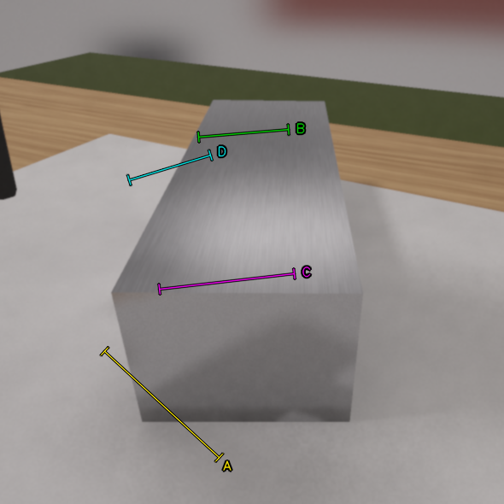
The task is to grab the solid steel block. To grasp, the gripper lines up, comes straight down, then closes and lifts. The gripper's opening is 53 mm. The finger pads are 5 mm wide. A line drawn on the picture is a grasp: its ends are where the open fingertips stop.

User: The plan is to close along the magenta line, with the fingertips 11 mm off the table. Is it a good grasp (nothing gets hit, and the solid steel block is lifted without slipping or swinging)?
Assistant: No.
